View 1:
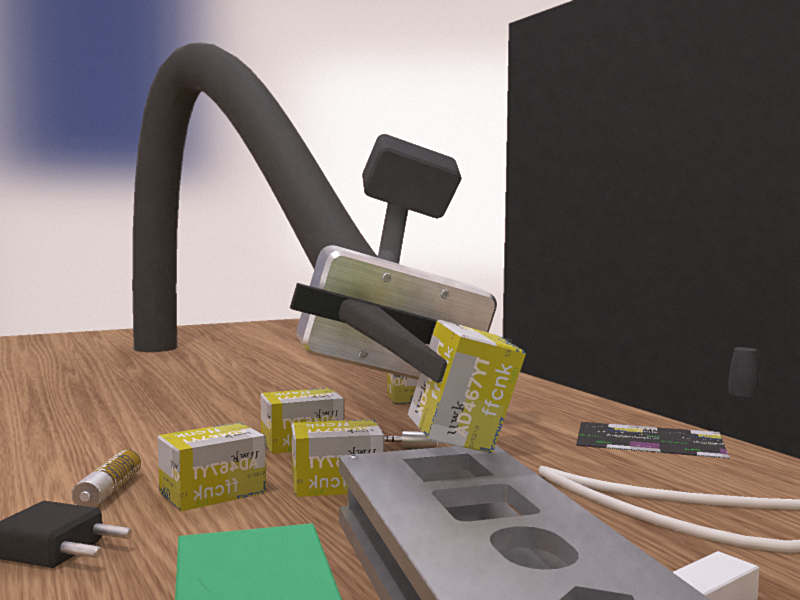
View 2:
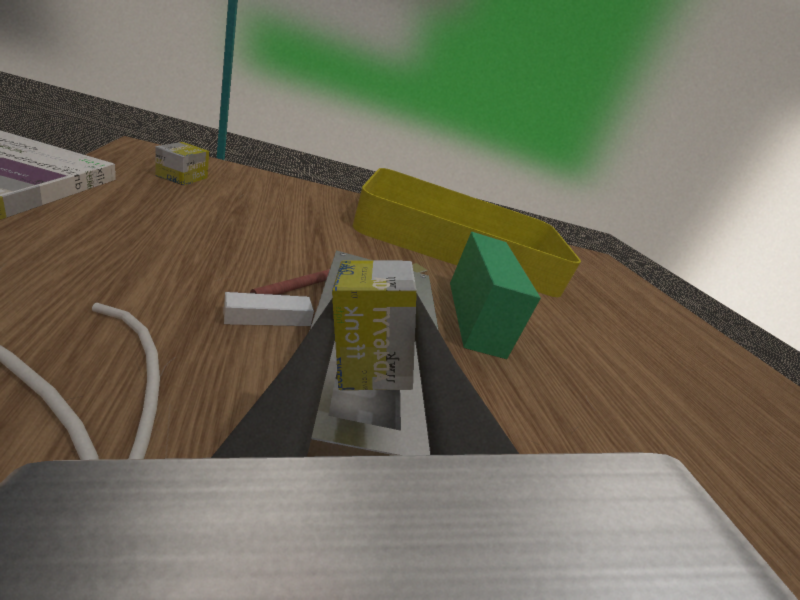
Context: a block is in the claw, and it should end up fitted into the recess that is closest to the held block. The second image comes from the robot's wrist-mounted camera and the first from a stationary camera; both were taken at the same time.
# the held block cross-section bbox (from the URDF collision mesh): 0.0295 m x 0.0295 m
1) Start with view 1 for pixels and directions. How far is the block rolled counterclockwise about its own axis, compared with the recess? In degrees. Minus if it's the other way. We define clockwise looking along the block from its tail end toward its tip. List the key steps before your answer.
Across its tip, its midline runs from (418, 428) to (477, 441)
Matched to the recess, that would run from (418, 428) to (477, 441)
So it's rolled about 0°
Final answer: 0
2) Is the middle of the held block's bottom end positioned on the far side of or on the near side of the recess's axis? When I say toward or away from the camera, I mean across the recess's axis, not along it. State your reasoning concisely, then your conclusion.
View 1: tip at (448, 434), recess at (447, 467)
View 2: tip at (376, 369), recess at (367, 396)
Let g be the gap along the axis, d the offset away from view 1's camera, and s the offset to the right in view 1
s ≈ 0.4 mm
In view 1 it looks 13.3 mm out along the axis: 0.95 g + 0.31 d = 13.3
In view 2 it looks 11.9 mm out along the axis: 0.74 g - 0.67 d + 0.11 s = 11.9
Solving: g = 14.5 mm, d = -1.6 mm
Final answer: near side
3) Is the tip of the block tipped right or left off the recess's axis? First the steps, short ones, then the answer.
Tip at (448, 434)
30 mm back along its center line: (470, 367)
If it were straight, that would be at (449, 364)
The difference has a component of 20.7 px right
At about 2.4 px/mm, that's 20.7 / 2.4 = 8.6 mm
Its tail end leans asin(8.6 / 30) = 17° that way, so its tip points left
Final answer: left
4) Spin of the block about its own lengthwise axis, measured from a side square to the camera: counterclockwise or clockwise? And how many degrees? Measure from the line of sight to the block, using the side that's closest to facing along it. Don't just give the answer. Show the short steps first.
Across its tip, its midline runs from (418, 428) to (477, 441)
Square to the camera, that would run from (417, 424) to (480, 445)
So it's rolled about 25° counterclockwise
Final answer: counterclockwise, 25°
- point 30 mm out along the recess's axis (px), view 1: (448, 398)
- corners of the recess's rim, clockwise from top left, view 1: (402, 459), (468, 453), (494, 475), (424, 482)
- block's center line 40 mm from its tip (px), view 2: (375, 284)
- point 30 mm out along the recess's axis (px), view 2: (386, 344)
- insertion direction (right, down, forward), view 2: [-0.29, 0.83, 0.47]
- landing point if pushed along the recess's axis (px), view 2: (368, 394)
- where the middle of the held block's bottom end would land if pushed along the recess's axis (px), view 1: (448, 468)
